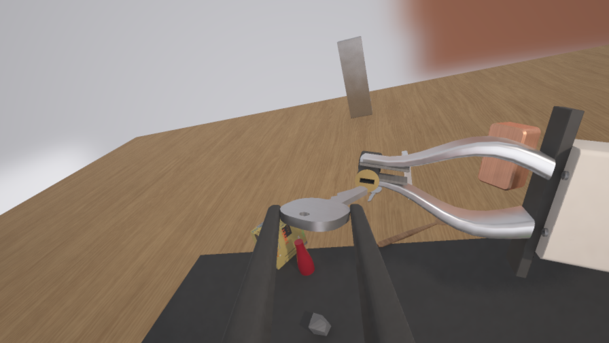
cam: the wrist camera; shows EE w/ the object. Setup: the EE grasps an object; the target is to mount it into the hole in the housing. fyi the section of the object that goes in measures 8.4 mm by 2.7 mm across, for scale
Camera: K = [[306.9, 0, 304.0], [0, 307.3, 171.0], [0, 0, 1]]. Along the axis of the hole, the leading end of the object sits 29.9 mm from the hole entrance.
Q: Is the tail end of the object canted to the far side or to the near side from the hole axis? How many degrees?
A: Near side, 2°
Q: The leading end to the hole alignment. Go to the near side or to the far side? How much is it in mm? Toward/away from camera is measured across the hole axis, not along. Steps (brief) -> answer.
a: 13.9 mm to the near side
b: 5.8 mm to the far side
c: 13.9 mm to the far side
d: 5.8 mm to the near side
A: Leading end at (362, 188), hole at (366, 181)
Gap along the axis ≈ 29.9 mm
Pushed straight in, it lands at (365, 171)
Its miss has a component of 9.2 px to the near side
Scale that way ≈ 1.59 px/mm
Offset = 9.2 / 1.59 = 5.8 mm
Answer: b
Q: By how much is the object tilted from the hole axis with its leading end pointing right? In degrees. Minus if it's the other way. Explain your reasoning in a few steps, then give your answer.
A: Leading end at (362, 188)
50 mm back along its center line: (306, 217)
If it were straight, that would be at (351, 237)
The difference has a component of 49.3 px left
At about 2.74 px/mm, that's 49.3 / 2.74 = 18.0 mm
Its tail end leans asin(18.0 / 50) = 21° that way, so its leading end points right
Answer: 21
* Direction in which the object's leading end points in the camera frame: [0.57, -0.17, 0.80]
